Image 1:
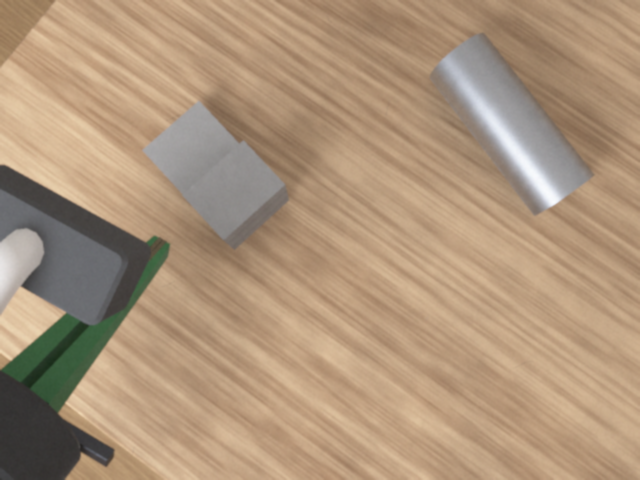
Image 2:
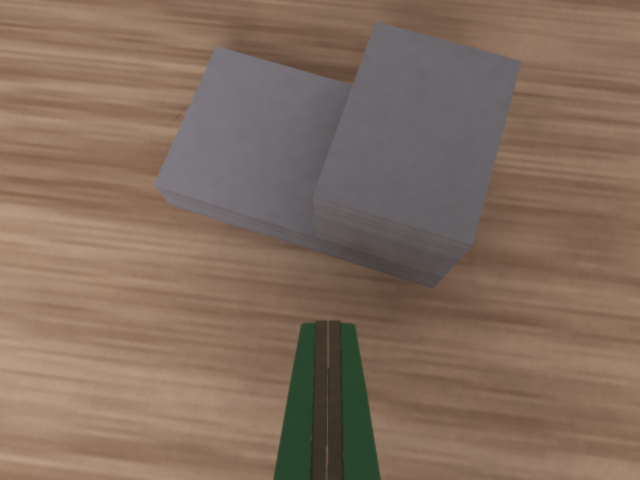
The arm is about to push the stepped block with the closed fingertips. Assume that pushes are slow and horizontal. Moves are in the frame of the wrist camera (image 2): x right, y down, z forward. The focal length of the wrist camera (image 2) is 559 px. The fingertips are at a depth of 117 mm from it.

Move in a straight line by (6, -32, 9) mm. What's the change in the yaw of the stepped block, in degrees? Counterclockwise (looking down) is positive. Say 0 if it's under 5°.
0

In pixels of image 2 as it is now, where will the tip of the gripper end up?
(353, 189)

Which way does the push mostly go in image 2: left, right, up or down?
up

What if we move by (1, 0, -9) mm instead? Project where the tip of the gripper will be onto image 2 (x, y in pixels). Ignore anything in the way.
(333, 345)

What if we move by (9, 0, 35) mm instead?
(357, 315)

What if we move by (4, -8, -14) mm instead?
(351, 307)

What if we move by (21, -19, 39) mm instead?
(401, 244)

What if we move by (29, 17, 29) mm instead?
(435, 384)
